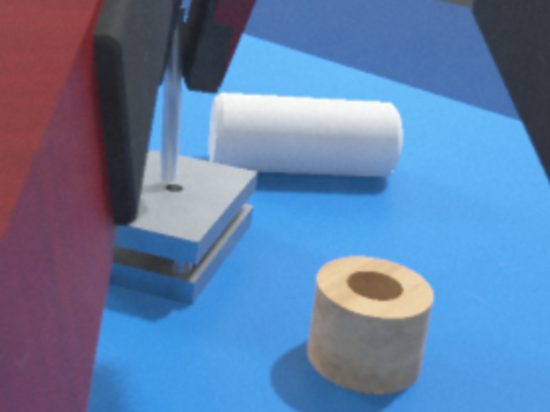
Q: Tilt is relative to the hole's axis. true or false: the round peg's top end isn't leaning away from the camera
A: false
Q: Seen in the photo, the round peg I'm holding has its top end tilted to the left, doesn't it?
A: Yes
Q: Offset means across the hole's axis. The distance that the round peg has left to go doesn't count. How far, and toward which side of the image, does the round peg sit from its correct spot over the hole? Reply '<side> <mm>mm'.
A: left 1.9mm
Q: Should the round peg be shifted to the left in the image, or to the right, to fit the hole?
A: It should be shifted to the right.
